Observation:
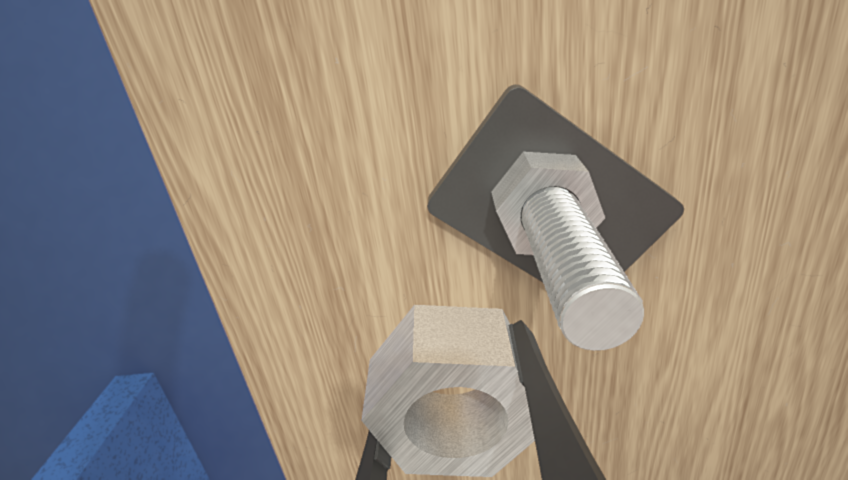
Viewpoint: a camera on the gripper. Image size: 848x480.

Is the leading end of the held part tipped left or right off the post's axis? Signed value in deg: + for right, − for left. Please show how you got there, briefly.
Leading end at (451, 362)
20 mm back along its center line: (455, 423)
If it were straight, that would be at (453, 421)
The difference has a component of 1.2 px right
At about 4.17 px/mm, that's 1.2 / 4.17 = 0.3 mm
Its tail end leans asin(0.3 / 20) = 1° that way, so its leading end points left
So: -1
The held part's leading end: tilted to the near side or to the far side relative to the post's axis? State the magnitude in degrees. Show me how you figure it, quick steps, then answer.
If it were straight, the held part would be seen about 42° from end-on
It's seen about 44° from end-on
Its tail end leans 44 - 42 = 2° to the far side, so its leading end points to the near side
So: near side, 2°
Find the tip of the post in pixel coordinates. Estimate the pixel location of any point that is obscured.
(602, 320)
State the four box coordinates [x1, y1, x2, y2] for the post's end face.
[563, 287, 642, 350]
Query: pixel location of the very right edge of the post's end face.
(642, 311)
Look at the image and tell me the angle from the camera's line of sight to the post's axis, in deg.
41°
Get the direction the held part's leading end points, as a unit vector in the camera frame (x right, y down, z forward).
[0.00, -0.50, 0.87]
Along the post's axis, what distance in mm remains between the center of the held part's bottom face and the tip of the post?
9.2 mm
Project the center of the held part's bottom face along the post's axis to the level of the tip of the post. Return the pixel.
(450, 340)
